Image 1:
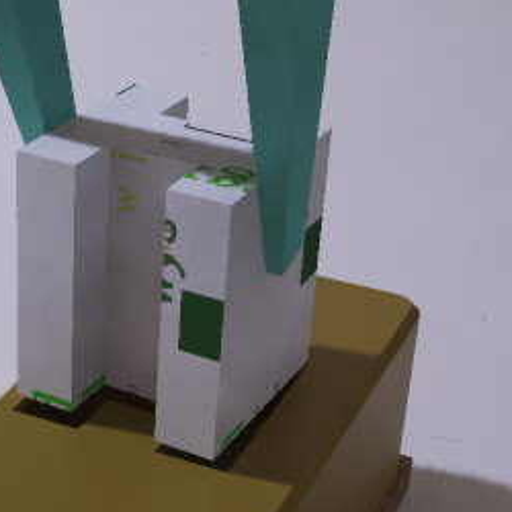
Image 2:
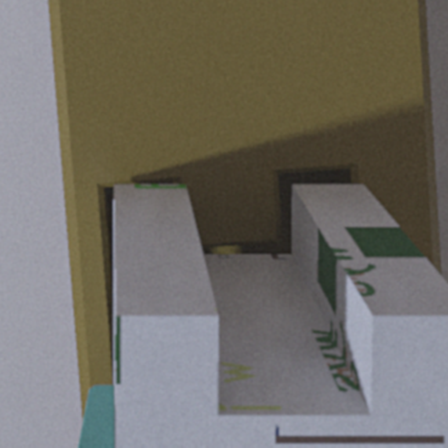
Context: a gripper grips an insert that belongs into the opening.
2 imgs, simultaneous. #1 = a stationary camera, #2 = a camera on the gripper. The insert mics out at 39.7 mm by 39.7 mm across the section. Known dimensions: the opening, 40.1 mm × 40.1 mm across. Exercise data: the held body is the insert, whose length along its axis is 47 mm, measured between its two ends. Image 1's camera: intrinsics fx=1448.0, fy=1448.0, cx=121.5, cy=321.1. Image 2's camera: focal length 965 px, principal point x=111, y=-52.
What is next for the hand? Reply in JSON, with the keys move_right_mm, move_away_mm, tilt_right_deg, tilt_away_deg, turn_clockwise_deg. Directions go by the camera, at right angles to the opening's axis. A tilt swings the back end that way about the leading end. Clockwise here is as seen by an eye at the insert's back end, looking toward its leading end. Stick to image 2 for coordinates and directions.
{"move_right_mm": 0.0, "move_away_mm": -0.1, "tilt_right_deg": 0, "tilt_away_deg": 0, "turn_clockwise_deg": -4}
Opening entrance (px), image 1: x=165, y=385
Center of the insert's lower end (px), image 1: x=166, y=377
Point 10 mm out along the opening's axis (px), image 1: x=168, y=338
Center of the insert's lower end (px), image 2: x=237, y=305
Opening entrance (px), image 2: x=236, y=300
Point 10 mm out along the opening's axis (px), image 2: x=244, y=328
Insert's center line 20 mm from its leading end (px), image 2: x=256, y=367
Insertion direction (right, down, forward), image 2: [0.00, -0.06, 1.00]
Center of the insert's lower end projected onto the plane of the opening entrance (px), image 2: x=236, y=300
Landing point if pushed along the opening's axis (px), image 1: x=165, y=385

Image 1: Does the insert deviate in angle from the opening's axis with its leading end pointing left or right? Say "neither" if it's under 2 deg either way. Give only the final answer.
neither
